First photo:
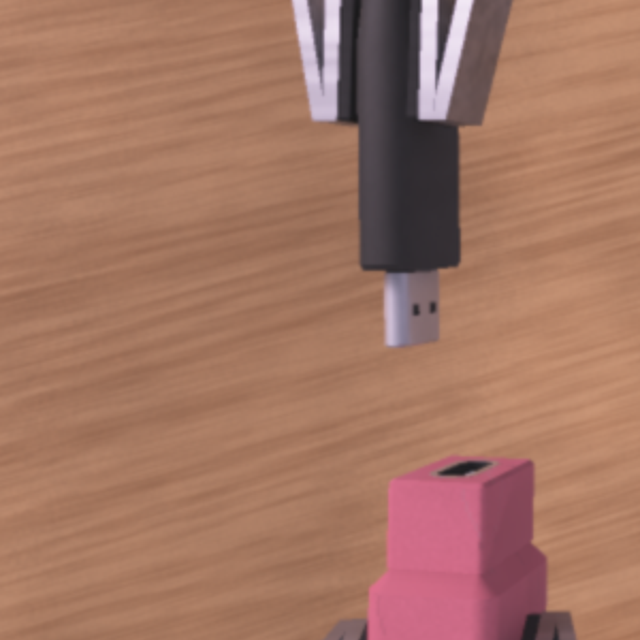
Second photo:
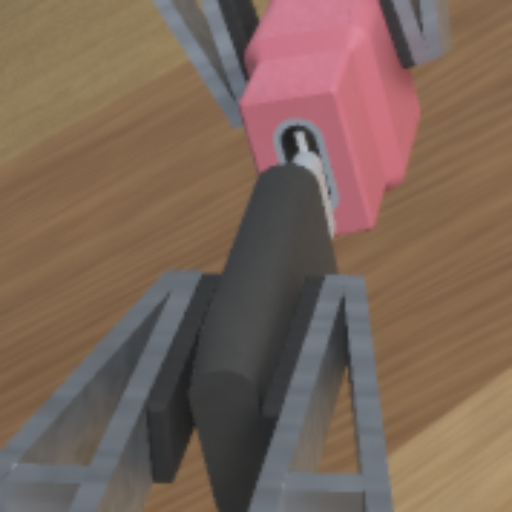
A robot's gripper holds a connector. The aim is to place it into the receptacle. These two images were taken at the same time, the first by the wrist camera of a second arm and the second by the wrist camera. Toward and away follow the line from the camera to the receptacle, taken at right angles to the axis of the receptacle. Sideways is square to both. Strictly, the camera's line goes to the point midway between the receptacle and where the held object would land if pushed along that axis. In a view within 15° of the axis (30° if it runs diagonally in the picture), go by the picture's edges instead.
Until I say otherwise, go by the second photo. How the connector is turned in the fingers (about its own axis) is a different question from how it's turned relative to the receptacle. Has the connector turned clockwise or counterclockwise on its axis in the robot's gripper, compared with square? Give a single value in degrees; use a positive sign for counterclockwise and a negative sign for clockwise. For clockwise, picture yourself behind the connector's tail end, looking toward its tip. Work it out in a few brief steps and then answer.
Across its tip, its midline runs from (299, 196) to (329, 192)
Square in the fingers, that would run from (299, 193) to (329, 194)
So it's rolled about 9° counterclockwise
Answer: 9

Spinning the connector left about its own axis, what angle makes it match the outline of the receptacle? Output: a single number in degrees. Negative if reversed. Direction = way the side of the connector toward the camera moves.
3

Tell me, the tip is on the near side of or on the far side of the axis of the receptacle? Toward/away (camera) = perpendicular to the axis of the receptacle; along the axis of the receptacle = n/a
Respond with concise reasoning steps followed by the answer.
The second photo: tip at (314, 194), receptacle at (306, 168)
The first photo: tip at (412, 344), receptacle at (465, 468)
Let g be the gap along the axis, d the offset away from the second photo's camera, and s the offset to the right in the second photo
s ≈ 1.4 mm
In the second photo it looks 1.8 mm out along the axis: 0.53 g + 0.85 d - 0.01 s = 1.8
In the first photo it looks 11.5 mm out along the axis: 0.99 g + 0.1 d + 0.13 s = 11.5
Solving: g = 12.0 mm, d = -5.3 mm
Answer: near side

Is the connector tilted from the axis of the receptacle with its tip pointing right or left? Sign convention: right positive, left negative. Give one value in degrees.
-1

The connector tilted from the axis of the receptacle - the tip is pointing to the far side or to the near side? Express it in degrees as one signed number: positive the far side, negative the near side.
2

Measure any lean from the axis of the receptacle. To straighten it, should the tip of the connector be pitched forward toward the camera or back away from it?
The tip should be pitched forward toward the camera.
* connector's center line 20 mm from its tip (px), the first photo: (410, 130)
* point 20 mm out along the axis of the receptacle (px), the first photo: (470, 259)
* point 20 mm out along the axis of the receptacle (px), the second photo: (259, 295)
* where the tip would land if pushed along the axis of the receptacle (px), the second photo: (338, 124)
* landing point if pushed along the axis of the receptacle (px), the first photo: (409, 473)
